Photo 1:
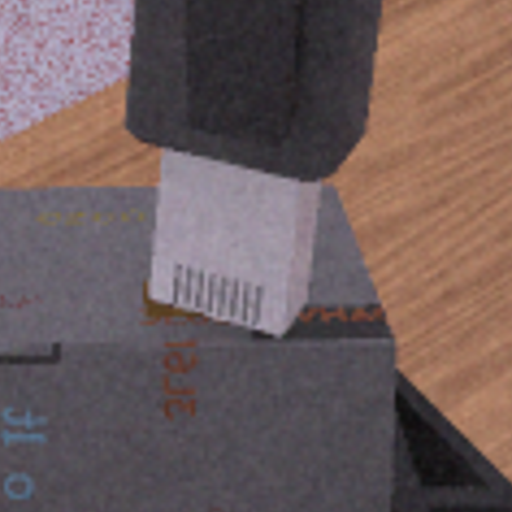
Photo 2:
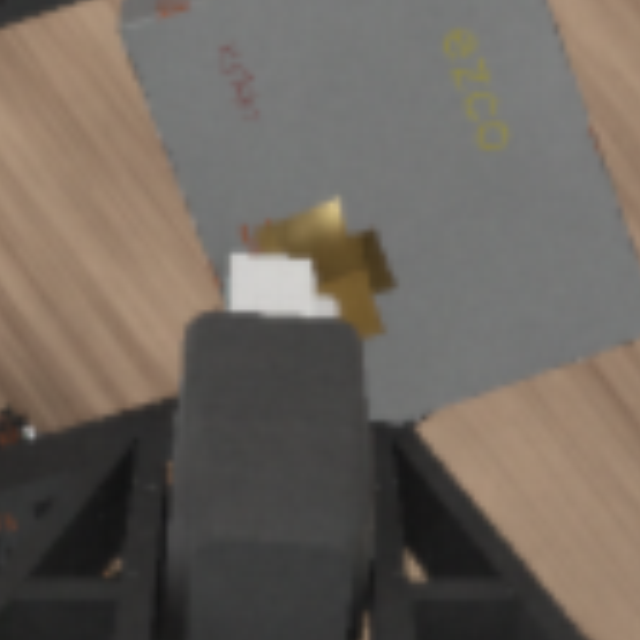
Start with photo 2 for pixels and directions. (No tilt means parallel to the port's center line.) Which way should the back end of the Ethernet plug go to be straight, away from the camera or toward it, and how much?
Toward the camera, 5.2 degrees.
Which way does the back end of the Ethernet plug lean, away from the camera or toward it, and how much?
Away from the camera, 5.2 degrees.
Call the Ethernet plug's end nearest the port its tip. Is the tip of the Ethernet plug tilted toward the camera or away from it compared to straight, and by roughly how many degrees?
Toward the camera, 5.2°
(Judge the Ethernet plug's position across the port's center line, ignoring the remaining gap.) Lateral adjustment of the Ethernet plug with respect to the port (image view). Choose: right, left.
Right
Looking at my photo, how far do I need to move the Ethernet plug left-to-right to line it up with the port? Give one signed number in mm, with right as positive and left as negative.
+4.8 mm
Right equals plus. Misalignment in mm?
-4.8 mm
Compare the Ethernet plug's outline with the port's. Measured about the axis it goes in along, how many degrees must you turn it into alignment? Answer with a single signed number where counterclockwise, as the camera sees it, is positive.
+24.6 degrees
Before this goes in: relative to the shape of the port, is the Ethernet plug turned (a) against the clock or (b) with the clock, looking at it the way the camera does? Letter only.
b
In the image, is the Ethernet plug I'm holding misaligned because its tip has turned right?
Yes
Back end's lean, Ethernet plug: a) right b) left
b
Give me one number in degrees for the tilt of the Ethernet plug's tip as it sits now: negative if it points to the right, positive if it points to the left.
-1.8°
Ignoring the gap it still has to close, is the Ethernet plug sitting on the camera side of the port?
No
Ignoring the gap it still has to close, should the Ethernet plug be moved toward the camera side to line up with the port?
Yes
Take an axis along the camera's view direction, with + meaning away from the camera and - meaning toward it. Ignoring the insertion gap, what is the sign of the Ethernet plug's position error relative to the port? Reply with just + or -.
+
